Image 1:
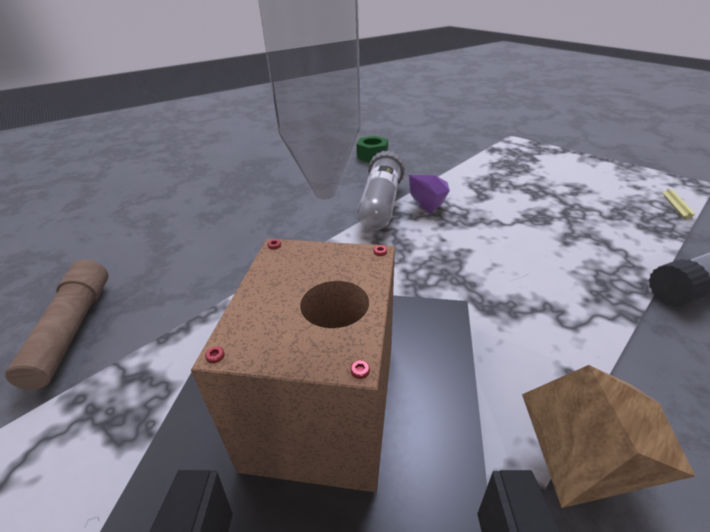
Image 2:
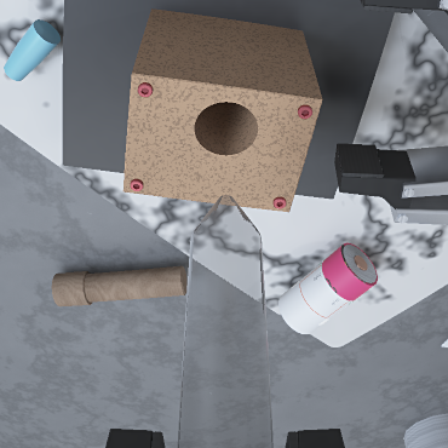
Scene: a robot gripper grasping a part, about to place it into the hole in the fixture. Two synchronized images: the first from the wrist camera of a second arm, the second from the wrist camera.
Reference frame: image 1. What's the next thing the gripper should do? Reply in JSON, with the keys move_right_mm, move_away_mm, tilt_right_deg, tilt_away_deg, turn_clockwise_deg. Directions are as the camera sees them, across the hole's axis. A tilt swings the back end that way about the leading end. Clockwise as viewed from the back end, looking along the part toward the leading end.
{"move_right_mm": 0.0, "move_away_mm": 0.0, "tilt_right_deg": 0, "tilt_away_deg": 0, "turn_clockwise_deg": 0}
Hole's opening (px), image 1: (334, 302)
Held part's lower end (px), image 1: (325, 195)
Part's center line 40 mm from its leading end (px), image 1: (311, 31)
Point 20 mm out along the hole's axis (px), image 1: (330, 256)
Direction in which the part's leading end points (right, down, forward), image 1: [0.03, 0.79, 0.61]
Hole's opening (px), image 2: (226, 129)
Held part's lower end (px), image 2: (226, 201)
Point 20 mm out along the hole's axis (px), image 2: (226, 161)
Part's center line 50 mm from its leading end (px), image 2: (225, 328)
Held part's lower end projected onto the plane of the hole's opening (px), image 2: (226, 129)
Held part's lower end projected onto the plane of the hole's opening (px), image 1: (334, 302)
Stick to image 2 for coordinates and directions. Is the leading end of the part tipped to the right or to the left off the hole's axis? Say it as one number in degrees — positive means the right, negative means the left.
0.2
